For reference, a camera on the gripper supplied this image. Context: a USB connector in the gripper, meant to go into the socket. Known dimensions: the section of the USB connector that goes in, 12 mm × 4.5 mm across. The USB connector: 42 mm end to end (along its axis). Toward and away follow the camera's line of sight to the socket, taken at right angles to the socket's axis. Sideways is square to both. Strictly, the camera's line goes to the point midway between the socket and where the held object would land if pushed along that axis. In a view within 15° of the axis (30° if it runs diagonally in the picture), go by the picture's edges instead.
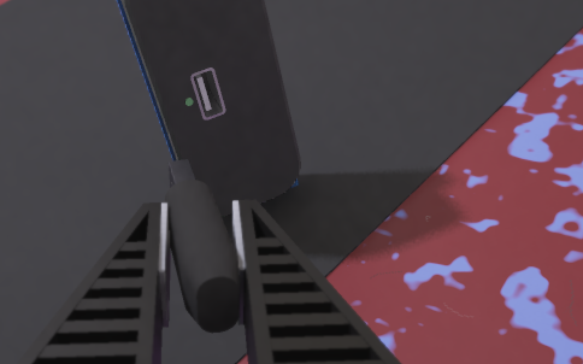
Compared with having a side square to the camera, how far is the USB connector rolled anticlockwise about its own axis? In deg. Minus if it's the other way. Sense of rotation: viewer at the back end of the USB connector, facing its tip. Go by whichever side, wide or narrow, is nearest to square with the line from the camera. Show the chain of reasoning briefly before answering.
Across its tip, its midline runs from [169, 185] to [190, 183]
Square to the camera, that would run from [170, 187] to [190, 181]
So it's rolled about 12° clockwise
So: -12
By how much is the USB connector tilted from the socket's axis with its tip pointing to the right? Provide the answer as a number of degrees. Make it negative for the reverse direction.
2
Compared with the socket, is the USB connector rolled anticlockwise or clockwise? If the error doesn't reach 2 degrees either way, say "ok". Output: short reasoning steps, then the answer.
Across its tip, its midline runs from [169, 185] to [190, 183]
Matched to the socket, that would run from [170, 187] to [189, 181]
So it's rolled about 14° clockwise
So: Clockwise
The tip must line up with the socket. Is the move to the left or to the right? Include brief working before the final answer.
Tip at [180, 184], socket at [208, 94]
Gap along the axis ≈ 25.7 mm
Pushed straight in, it lands at [157, 129]
Its miss has a component of 61.4 px to the left
Scale that way ≈ 4.02 px/mm
Offset = 61.4 / 4.02 = 15.3 mm
So: Right
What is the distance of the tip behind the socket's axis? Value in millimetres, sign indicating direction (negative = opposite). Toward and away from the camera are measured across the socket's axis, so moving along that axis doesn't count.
2.3
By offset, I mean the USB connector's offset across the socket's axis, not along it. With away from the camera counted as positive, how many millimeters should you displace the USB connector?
-2.3 mm
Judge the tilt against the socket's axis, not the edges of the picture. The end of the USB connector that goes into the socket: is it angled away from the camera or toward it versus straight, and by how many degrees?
Away from the camera, 6°
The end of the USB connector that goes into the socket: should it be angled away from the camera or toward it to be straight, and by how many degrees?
Toward the camera, 6°
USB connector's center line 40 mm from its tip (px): [216, 299]
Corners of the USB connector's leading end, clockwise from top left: [168, 160], [188, 158], [191, 207], [171, 209]
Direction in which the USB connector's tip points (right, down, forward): [-0.18, -0.38, 0.91]
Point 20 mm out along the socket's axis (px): [231, 132]
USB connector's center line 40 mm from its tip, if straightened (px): [233, 313]
